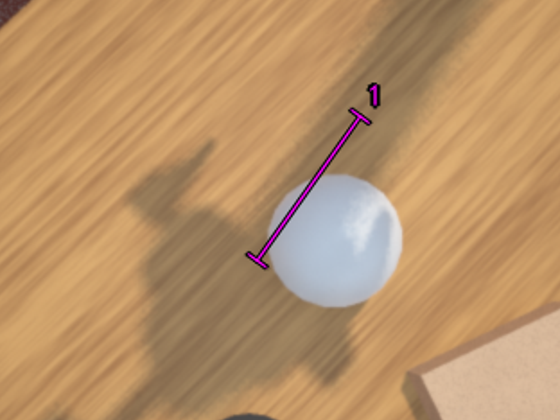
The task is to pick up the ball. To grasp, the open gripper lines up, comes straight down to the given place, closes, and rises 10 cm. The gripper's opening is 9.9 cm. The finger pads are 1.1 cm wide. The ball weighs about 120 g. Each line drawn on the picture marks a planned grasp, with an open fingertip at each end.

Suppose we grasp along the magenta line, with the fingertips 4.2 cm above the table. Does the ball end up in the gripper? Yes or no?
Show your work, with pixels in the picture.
Open fingertips: [257, 260] and [360, 116]
Way in: clear.
The fingers overlap it by 2.3 cm from their tips.
They meet a corner or a slope.
That's too steep for friction to hold.
Answer: No
